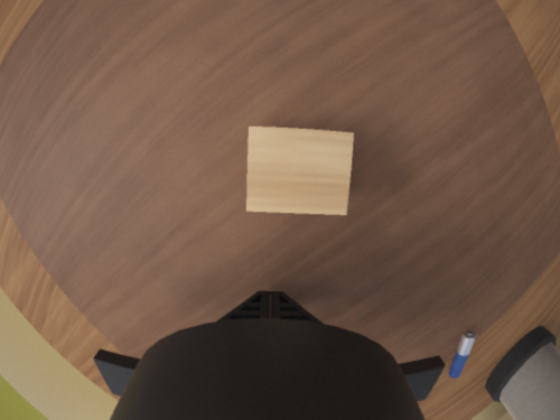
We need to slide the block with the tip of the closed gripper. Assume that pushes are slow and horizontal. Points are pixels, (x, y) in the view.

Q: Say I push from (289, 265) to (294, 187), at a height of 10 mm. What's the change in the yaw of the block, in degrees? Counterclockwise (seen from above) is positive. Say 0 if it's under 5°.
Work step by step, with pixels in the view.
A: In the view, it goes mostly up.
The center of mass is at (296, 167).
The push's line passes through the center of mass.
Pushing up, through the center of mass, slides it with almost no turn.
Answer: 0
